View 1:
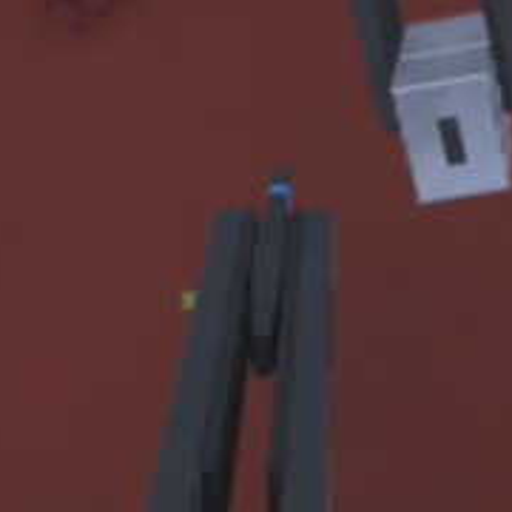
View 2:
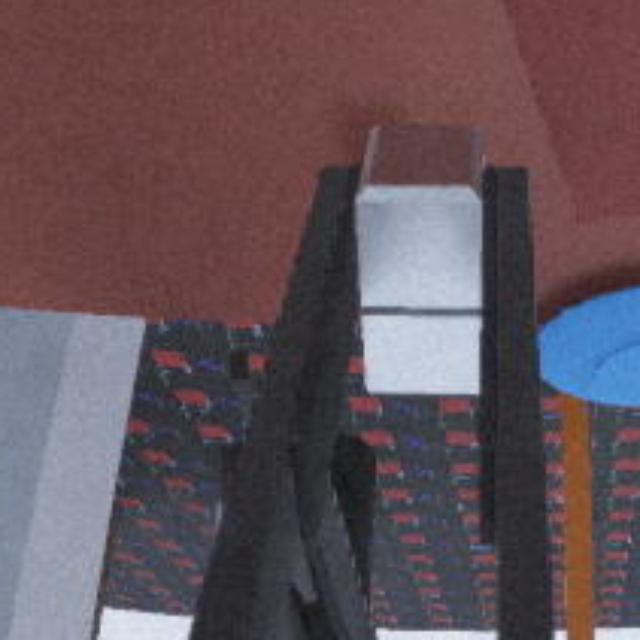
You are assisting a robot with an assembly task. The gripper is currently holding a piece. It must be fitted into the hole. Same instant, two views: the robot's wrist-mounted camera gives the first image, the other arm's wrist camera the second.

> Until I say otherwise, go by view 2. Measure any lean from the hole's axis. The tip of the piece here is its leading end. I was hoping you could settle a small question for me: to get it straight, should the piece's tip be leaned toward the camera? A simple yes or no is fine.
Yes
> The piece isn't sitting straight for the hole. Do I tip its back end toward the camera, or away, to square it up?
Away
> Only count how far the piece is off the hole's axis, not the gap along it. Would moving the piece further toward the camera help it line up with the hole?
Yes
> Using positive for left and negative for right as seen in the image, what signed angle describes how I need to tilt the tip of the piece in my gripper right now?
-8°
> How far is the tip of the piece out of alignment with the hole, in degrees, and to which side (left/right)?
8 degrees, left
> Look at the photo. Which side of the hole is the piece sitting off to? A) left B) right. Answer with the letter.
A
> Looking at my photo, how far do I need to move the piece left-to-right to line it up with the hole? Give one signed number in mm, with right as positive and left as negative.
+20.5 mm
